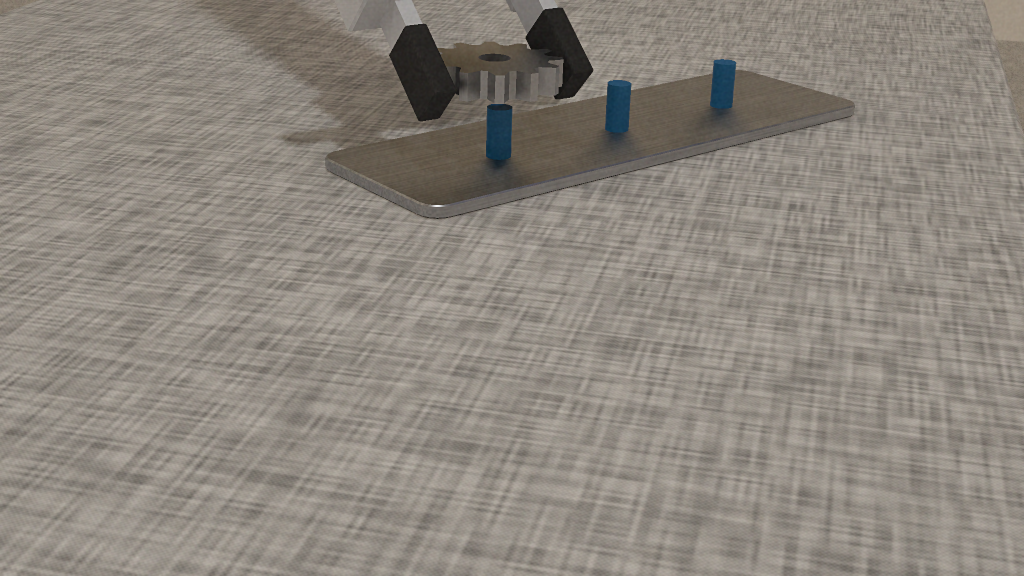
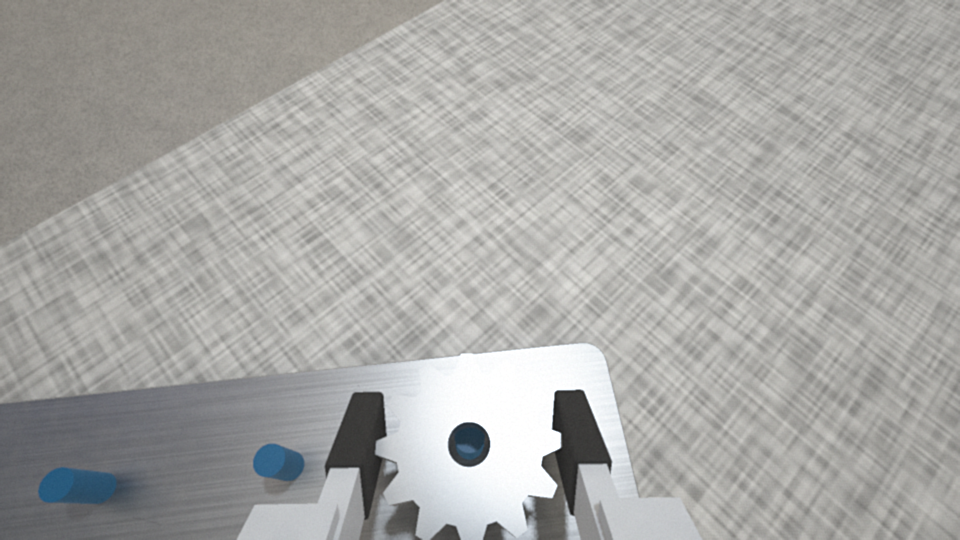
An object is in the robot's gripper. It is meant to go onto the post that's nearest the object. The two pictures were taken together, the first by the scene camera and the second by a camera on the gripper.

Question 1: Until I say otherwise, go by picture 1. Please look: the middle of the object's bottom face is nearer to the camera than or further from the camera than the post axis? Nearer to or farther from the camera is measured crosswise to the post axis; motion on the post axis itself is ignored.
further
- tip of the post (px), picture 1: [499, 107]
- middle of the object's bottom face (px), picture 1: [493, 84]
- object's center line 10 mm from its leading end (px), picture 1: [494, 57]
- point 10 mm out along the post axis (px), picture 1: [500, 80]
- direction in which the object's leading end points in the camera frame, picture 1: [-0.03, 0.92, 0.39]
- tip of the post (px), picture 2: [469, 436]
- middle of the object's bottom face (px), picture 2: [469, 448]
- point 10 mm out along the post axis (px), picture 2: [469, 431]
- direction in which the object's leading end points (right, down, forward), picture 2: [-0.01, 0.47, 0.88]
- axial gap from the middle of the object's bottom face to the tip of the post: 7.2 mm
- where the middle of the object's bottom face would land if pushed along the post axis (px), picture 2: [469, 451]
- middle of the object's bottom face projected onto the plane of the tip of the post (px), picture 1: [493, 104]
